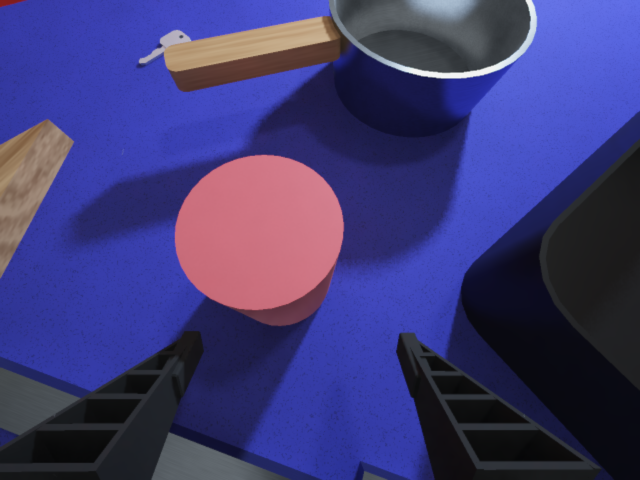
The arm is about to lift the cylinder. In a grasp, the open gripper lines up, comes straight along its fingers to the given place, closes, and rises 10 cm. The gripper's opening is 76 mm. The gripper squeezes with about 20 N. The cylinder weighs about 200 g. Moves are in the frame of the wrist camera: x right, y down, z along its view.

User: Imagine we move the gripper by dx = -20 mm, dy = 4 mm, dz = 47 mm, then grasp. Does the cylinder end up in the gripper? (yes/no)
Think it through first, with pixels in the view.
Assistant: Open fingertips: [201, 317] and [339, 318]
Their height above the table: 8 mm
Way in: clear.
The fingers overlap it by 9 mm from their tips.
They only catch its edge, so the first finger pushes it aside.
Answer: no

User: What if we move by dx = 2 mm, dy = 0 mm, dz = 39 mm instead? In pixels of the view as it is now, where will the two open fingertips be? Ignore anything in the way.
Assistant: [237, 314] and [381, 316]
